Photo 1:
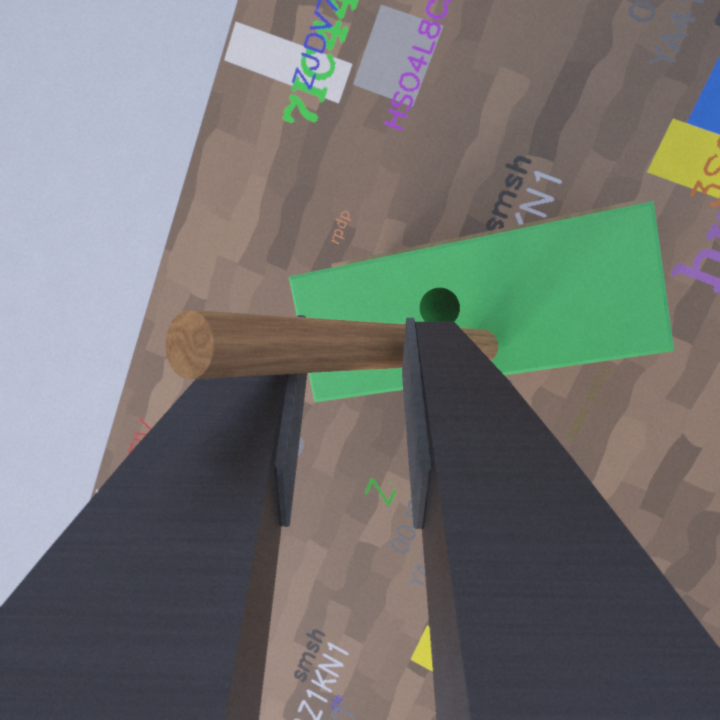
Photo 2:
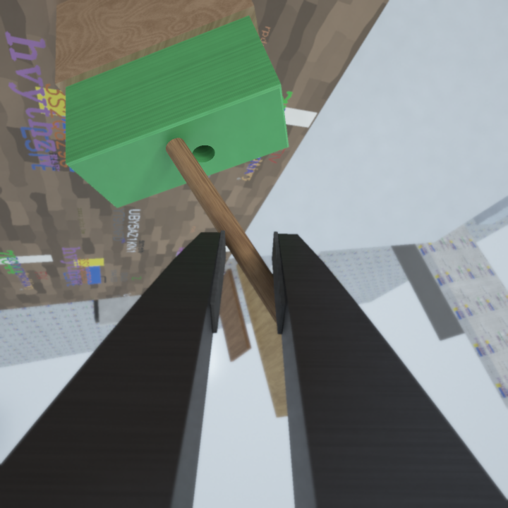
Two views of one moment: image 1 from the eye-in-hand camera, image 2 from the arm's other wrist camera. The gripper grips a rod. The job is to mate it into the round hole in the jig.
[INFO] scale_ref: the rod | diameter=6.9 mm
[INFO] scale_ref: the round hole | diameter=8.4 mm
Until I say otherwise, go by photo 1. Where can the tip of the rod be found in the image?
(481, 346)

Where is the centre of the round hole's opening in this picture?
(439, 307)

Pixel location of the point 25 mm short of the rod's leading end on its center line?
(425, 346)

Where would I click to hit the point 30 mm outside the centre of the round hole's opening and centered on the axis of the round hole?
(412, 324)

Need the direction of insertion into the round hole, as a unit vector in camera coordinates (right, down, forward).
[0.27, -0.16, 0.95]

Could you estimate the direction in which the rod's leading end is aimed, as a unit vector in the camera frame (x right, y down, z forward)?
[0.54, -0.02, 0.84]

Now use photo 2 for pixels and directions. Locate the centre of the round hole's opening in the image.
(203, 154)

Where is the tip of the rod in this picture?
(175, 146)

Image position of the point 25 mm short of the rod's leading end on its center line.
(212, 203)

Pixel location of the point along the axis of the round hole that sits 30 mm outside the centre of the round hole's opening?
(221, 222)

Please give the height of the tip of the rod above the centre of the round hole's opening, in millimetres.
1.3

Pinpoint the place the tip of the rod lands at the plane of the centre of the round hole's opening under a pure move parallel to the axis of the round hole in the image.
(174, 143)

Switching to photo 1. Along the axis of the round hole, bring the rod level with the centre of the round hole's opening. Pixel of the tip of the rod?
(482, 345)

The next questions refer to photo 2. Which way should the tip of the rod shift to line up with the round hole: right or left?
Right

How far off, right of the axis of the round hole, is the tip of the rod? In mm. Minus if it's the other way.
-9.0

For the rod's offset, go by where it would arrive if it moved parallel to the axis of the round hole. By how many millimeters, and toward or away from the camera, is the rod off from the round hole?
7.4 mm toward the camera.

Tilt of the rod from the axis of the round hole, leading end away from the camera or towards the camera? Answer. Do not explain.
Towards

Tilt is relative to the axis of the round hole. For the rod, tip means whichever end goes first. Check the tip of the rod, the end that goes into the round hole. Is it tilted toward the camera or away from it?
Toward the camera

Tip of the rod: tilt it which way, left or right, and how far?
18° to the right

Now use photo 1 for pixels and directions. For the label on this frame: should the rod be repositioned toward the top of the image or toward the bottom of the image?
Top

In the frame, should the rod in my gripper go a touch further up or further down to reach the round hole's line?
up

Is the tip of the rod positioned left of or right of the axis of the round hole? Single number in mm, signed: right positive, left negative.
+8.9

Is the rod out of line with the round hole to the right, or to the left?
right
